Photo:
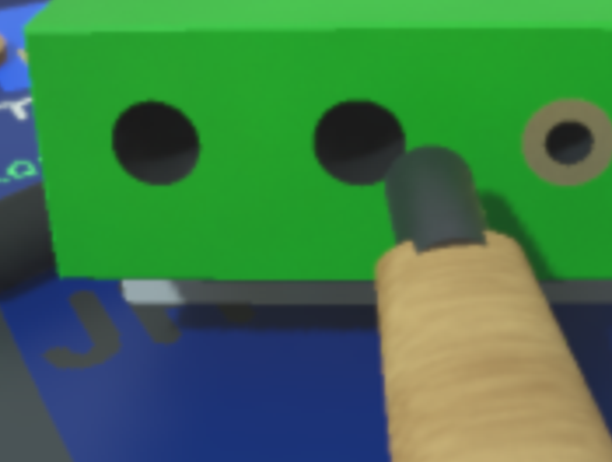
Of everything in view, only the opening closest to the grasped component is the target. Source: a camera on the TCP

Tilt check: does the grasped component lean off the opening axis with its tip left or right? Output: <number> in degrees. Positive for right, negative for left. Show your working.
Tip at (427, 181)
30 mm back along its center line: (469, 336)
If it were straight, that would be at (421, 304)
The difference has a component of 53.1 px right
At about 9.63 px/mm, that's 53.1 / 9.63 = 5.5 mm
Its tail end leans asin(5.5 / 30) = 11° that way, so its tip points left
Final answer: -11
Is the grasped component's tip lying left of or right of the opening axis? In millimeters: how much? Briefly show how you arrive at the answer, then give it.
Tip at (427, 181), opening at (359, 143)
Gap along the axis ≈ 11.3 mm
Pushed straight in, it lands at (429, 145)
Its miss has a component of 69.9 px right
Scale that way ≈ 7.47 px/mm
Offset = 69.9 / 7.47 = 9.4 mm
Final answer: 9.4 mm right
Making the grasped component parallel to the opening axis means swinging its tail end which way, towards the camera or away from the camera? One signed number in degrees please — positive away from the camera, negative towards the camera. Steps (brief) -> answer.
Tip at (427, 181)
30 mm back along its center line: (469, 336)
If it were straight, that would be at (421, 304)
The difference has a component of 30.6 px away from the camera
At about 8.21 px/mm, that's 30.6 / 8.21 = 3.7 mm
Its tail end leans asin(3.7 / 30) = 7° that way, so its tip points towards the camera
Final answer: -7
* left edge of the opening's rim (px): (312, 137)
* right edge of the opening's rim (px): (406, 149)
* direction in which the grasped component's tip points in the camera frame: [-0.22, -0.52, 0.83]
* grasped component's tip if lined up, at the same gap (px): (352, 178)
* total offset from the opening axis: 9.4 mm
